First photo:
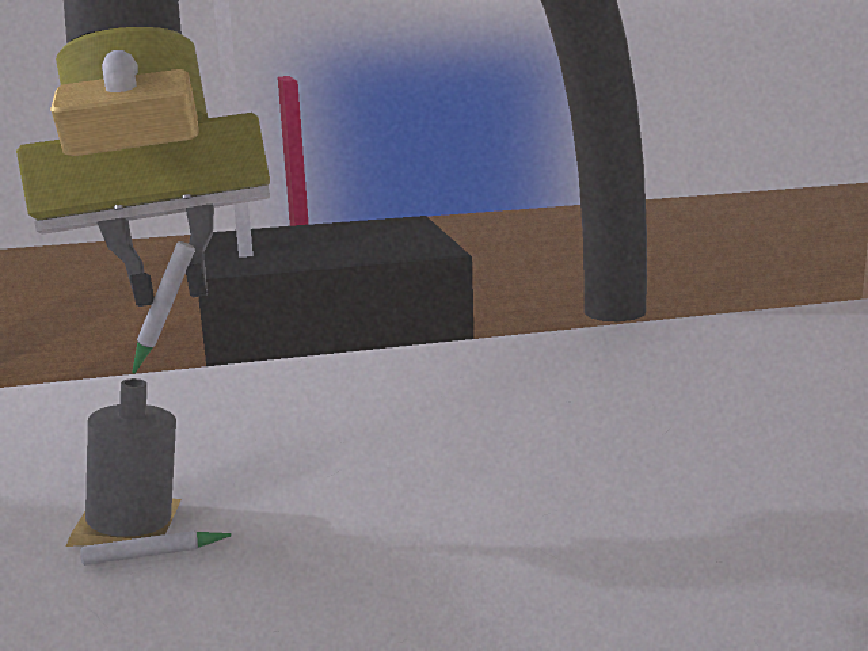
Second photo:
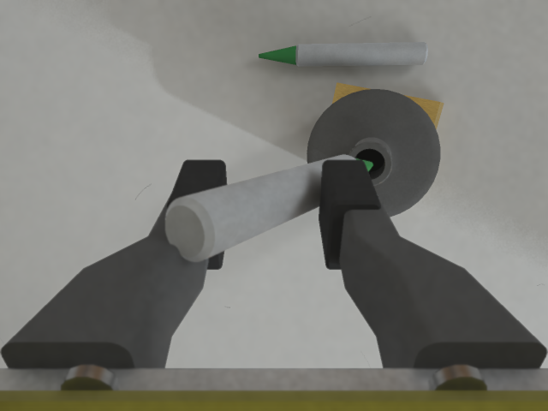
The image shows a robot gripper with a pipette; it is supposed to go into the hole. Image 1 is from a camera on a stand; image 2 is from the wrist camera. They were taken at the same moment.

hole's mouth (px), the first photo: [134, 383]
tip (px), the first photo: [133, 373]
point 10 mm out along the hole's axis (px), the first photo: [134, 365]
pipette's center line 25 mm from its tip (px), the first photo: [151, 330]
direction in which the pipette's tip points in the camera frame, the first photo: [-0.42, 0.89, 0.19]
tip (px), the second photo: [370, 164]
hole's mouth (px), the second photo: [369, 164]
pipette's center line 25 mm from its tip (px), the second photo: [333, 178]
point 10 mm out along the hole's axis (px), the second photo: [367, 169]
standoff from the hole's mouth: 6 mm
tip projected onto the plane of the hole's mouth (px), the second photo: [370, 162]
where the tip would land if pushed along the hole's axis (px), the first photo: [133, 383]
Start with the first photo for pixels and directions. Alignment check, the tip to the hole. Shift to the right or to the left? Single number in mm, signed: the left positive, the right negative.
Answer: 0
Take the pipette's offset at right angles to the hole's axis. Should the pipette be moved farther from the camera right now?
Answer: Yes
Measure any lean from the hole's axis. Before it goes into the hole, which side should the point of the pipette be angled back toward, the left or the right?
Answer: It should be angled back toward the right.
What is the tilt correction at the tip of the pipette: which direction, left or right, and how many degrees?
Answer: Right, 18°
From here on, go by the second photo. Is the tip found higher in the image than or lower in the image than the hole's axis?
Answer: higher
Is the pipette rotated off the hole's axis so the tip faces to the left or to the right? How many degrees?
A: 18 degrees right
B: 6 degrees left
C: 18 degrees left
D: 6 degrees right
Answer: A
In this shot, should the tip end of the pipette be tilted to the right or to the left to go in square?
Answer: It should be tilted to the left.
